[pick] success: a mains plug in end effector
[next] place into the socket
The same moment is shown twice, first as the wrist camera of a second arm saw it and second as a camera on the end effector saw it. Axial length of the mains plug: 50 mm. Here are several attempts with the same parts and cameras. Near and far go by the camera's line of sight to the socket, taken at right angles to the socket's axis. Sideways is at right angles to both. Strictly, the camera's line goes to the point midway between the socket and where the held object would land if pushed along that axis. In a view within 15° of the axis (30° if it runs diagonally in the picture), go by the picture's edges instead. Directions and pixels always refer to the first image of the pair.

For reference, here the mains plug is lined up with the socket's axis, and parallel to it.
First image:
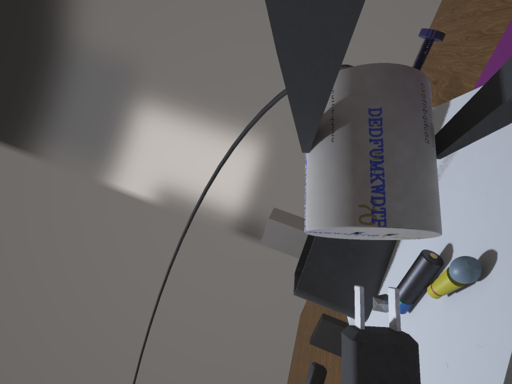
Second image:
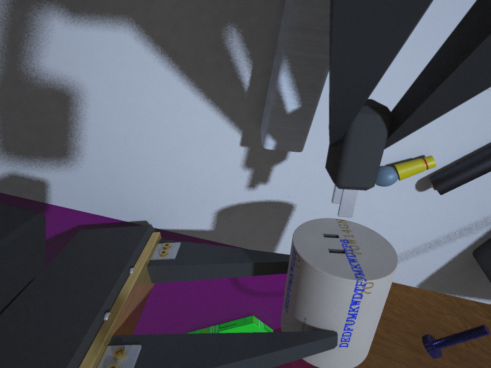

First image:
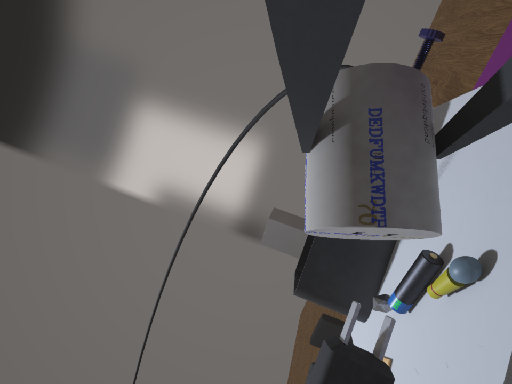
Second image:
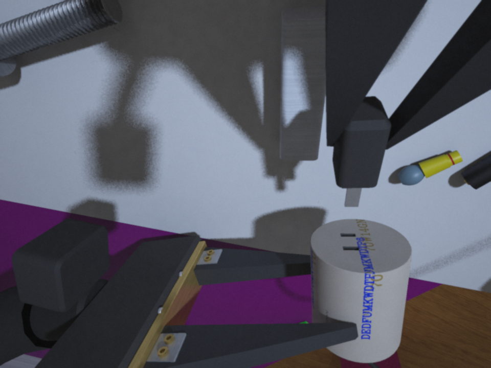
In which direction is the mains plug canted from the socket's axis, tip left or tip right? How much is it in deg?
right, 20.0°
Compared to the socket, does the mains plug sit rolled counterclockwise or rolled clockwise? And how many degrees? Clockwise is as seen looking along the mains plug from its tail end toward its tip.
counterclockwise, 2.2°
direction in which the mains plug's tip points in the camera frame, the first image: [0.40, -0.90, 0.16]

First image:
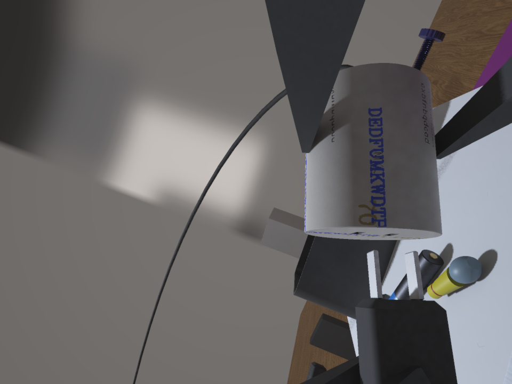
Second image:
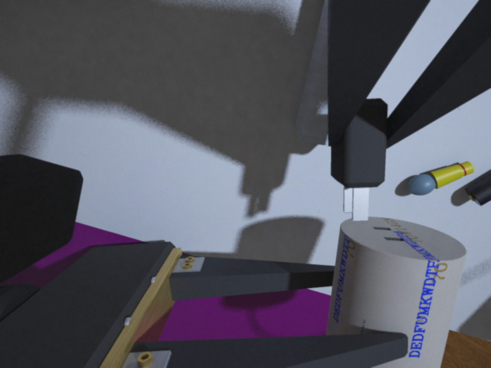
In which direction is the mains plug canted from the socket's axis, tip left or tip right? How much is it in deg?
left, 3.5°
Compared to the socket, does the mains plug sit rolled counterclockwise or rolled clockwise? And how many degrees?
counterclockwise, 0.3°
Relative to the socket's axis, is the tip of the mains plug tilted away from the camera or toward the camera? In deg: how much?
away, 5.0°
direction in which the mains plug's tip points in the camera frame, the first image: [0.03, -0.95, 0.32]
